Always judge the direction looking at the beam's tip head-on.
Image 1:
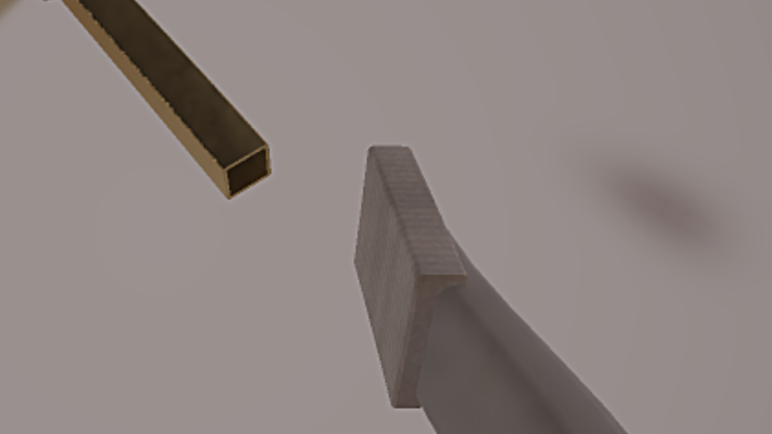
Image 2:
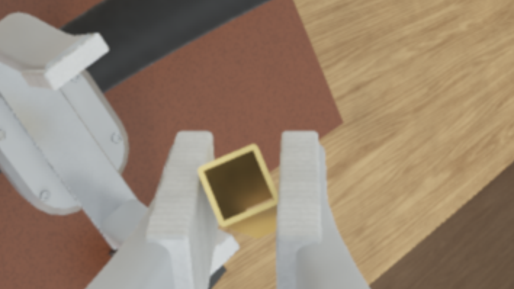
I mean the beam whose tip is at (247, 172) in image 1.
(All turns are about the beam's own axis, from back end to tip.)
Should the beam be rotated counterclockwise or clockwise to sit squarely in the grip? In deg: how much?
23° counterclockwise
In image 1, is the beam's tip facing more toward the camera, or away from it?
toward
